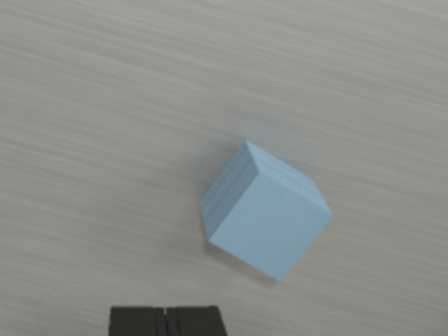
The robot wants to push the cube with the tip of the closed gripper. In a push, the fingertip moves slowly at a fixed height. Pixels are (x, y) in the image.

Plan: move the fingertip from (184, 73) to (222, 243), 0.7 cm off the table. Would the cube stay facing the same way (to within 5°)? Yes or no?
No
